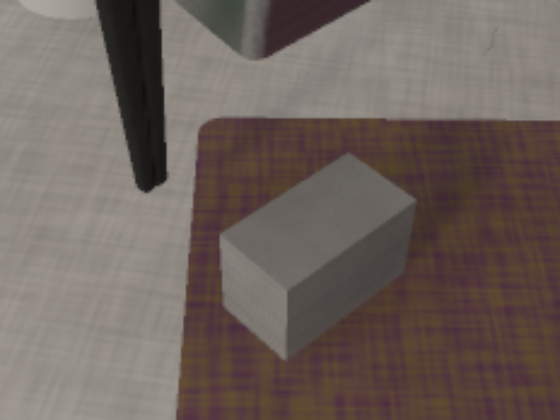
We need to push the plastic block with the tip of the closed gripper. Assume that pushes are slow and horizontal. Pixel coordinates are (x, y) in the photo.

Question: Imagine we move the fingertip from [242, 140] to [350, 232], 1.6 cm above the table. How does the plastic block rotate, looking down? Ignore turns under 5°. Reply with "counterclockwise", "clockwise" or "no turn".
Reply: clockwise
